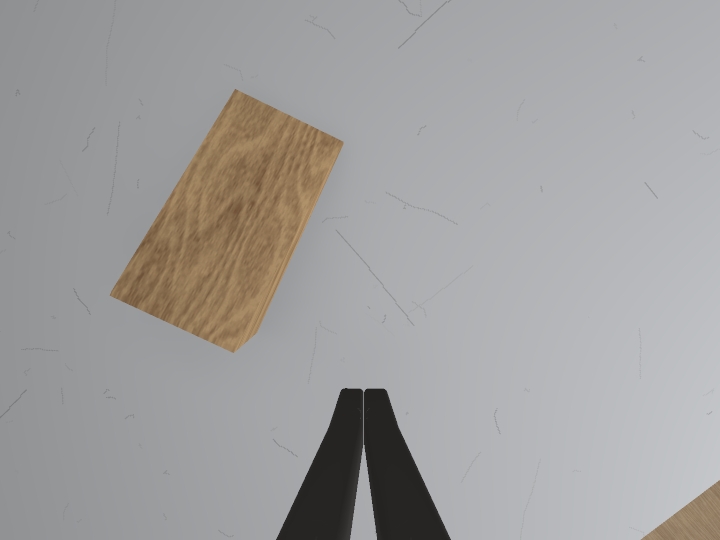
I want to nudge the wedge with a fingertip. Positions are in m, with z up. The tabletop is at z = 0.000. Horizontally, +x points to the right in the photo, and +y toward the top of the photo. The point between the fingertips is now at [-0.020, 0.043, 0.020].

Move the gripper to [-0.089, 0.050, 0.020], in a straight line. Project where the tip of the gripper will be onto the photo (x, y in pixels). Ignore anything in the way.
[192, 380]

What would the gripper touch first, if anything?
Nothing
